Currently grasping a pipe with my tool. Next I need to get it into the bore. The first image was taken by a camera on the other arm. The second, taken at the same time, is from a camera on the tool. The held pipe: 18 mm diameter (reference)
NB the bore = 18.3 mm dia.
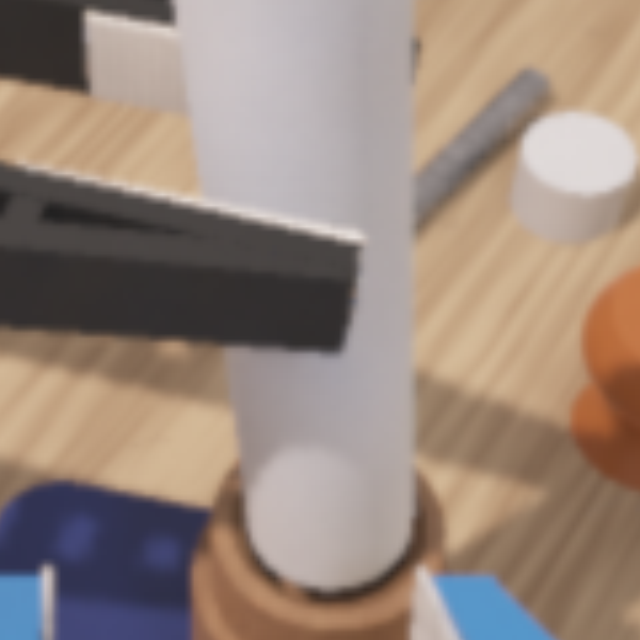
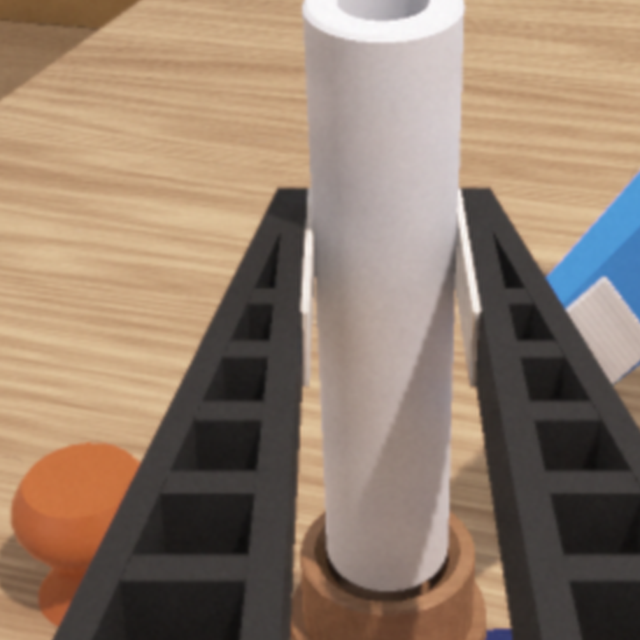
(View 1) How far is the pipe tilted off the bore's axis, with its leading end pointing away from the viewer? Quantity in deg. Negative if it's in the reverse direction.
-1
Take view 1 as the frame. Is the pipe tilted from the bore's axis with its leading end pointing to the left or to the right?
Right
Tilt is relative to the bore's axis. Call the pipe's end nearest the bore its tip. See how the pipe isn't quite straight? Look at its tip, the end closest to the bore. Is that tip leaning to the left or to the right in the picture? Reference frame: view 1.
Right
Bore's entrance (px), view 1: [328, 523]
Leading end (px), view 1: [329, 517]
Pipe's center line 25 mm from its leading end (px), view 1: [319, 382]
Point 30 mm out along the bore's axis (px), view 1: [351, 365]
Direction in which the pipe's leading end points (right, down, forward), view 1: [0.17, 0.63, 0.76]
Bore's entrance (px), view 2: [387, 548]
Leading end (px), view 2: [387, 542]
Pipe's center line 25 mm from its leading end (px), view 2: [386, 418]
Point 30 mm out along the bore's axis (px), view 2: [385, 382]
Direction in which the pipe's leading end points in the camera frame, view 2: [0.02, 0.84, 0.55]
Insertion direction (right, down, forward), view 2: [0.02, 0.89, 0.45]
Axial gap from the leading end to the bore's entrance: 1.2 mm
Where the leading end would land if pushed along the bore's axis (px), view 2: [387, 548]
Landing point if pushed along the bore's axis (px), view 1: [328, 523]
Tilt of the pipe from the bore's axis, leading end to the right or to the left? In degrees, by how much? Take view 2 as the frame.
0 deg
